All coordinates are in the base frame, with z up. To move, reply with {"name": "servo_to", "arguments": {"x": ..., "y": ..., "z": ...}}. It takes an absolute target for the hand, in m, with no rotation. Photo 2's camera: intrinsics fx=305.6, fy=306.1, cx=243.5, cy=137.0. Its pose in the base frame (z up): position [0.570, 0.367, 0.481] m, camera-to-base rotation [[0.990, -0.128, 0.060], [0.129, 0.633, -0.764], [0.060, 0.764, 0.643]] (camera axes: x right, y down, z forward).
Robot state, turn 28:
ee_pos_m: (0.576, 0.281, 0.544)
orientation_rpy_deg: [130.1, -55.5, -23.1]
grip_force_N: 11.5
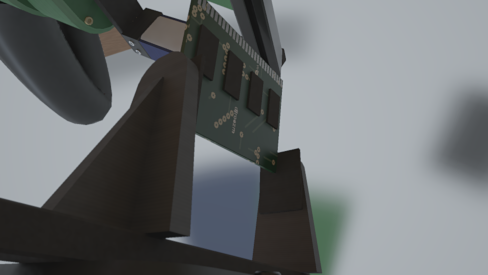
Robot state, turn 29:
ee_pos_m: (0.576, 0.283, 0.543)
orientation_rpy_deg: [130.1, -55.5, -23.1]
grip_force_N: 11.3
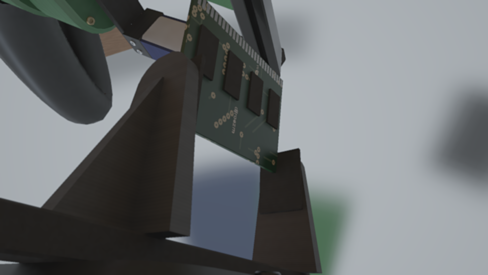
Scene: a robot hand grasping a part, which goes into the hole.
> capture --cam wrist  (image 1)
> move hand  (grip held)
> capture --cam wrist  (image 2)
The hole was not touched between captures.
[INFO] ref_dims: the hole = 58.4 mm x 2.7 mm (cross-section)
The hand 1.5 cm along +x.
{"name": "servo_to", "arguments": {"x": 0.591, "y": 0.283, "z": 0.543}}

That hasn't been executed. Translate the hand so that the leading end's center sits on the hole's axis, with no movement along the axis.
{"name": "servo_to", "arguments": {"x": 0.579, "y": 0.283, "z": 0.545}}

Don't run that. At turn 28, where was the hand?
(0.576, 0.281, 0.544)
